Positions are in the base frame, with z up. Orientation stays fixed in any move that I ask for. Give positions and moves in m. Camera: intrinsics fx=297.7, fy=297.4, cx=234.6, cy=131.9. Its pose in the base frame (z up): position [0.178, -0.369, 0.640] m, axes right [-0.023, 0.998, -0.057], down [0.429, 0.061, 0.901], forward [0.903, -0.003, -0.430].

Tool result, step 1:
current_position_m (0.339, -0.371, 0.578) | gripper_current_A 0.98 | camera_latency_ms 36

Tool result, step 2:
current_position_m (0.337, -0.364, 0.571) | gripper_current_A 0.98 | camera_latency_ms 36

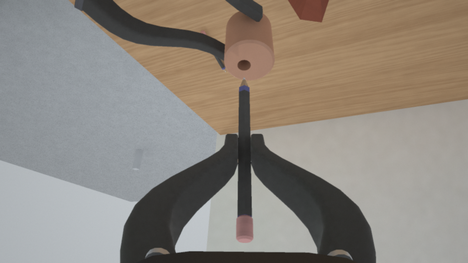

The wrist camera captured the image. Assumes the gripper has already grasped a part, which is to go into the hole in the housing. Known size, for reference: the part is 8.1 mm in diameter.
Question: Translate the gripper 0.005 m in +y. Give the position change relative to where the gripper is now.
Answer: (0.000, 0.005, 0.000)
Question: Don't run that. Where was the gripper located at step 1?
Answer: (0.339, -0.371, 0.578)
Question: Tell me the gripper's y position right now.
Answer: -0.364
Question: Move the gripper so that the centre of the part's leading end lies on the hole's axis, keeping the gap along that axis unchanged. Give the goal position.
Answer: (0.337, -0.364, 0.571)
